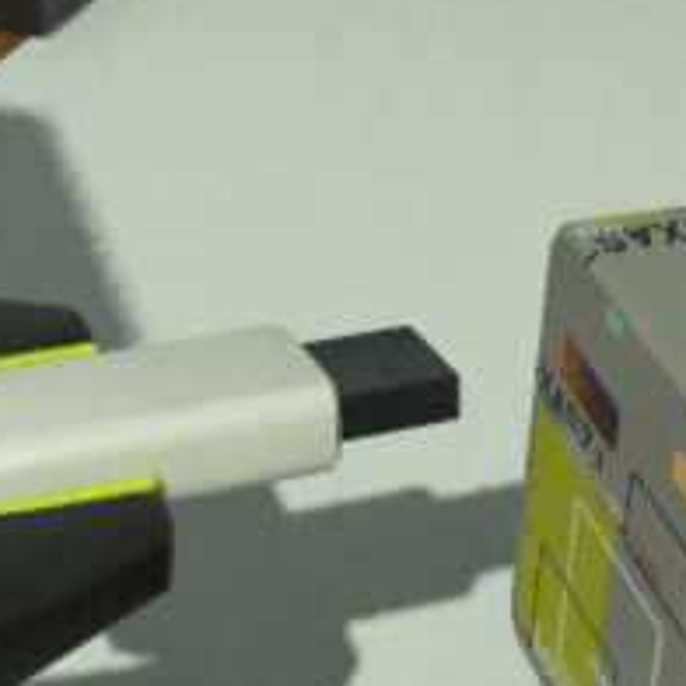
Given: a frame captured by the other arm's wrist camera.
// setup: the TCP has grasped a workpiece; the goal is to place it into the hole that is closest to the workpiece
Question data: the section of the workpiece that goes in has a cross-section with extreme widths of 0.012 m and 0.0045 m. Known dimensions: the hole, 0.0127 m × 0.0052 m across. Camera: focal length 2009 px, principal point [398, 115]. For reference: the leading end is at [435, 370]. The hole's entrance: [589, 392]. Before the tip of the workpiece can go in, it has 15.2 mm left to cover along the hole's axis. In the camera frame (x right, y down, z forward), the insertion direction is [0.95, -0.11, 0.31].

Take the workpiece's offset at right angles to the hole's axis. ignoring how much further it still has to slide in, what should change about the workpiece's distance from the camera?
make it farther
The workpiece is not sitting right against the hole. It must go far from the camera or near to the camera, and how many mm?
Far from the camera, by 1.9 mm.
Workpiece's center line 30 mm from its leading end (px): [108, 430]
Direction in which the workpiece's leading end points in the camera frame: [0.93, -0.13, 0.35]
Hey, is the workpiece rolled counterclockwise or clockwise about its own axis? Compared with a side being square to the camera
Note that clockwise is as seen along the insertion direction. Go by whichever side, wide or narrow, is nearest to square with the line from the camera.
Clockwise
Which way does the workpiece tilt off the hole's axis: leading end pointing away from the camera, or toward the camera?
Away
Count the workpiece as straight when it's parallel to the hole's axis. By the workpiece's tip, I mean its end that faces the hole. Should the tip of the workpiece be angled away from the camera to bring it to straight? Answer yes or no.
no
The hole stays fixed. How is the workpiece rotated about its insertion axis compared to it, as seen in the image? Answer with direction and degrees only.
counterclockwise 12 degrees
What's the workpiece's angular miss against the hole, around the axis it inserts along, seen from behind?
12 degrees counterclockwise
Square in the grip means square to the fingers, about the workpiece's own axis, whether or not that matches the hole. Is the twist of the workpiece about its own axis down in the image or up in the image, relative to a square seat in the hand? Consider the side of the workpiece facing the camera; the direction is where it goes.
Up
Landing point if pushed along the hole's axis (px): [589, 346]
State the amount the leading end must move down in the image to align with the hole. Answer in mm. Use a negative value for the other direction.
4.1
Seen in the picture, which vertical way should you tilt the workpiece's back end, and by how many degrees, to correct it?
Up, 2°
